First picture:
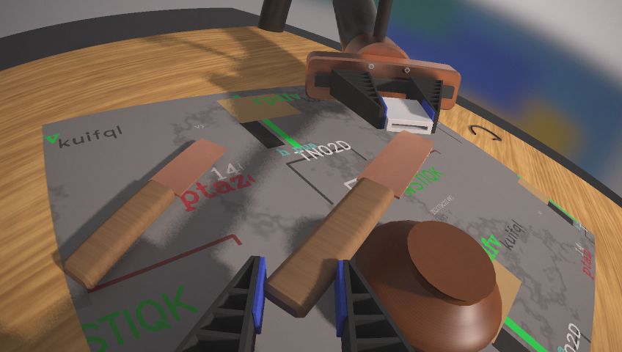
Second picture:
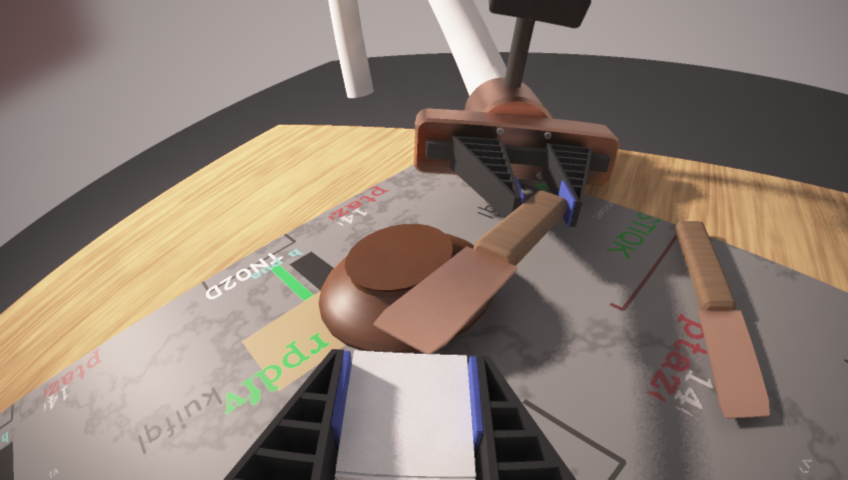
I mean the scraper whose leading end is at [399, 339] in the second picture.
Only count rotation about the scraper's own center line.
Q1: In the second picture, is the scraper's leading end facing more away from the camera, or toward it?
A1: toward

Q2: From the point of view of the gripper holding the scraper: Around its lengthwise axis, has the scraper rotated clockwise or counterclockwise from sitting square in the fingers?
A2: counterclockwise

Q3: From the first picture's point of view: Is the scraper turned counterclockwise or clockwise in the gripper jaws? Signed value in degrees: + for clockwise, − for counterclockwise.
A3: -2
